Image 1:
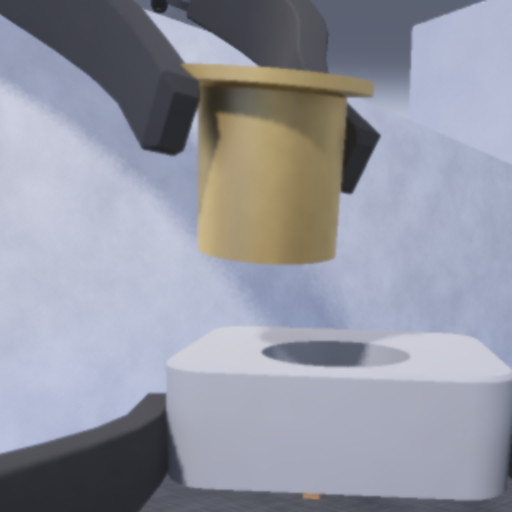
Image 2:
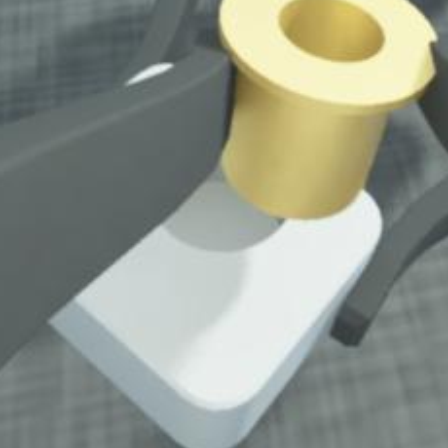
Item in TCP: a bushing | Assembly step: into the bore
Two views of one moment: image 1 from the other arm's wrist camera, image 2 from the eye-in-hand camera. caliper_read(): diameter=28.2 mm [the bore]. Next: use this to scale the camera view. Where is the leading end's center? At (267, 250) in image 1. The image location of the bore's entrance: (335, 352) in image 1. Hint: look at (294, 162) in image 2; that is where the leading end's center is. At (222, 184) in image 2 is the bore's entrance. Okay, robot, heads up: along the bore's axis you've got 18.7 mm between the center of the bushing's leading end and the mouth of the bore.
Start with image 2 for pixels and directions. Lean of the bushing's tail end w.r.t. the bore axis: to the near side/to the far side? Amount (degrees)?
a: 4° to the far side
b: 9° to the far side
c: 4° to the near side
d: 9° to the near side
b

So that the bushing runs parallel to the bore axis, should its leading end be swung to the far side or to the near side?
Far side

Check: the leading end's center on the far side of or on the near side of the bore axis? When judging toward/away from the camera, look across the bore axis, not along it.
Near side

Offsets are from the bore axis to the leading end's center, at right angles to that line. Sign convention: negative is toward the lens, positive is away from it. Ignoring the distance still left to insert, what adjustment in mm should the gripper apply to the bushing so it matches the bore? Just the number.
5.4

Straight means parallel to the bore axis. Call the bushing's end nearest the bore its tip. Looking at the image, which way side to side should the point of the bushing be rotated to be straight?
Right
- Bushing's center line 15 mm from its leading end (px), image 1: (270, 164)
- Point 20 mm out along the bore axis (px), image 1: (339, 245)
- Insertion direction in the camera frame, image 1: [-0.03, 0.98, 0.20]
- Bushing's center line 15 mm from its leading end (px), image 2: (312, 97)
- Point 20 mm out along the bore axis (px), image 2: (232, 120)
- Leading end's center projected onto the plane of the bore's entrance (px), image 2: (280, 220)
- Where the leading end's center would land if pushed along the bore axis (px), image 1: (266, 351)
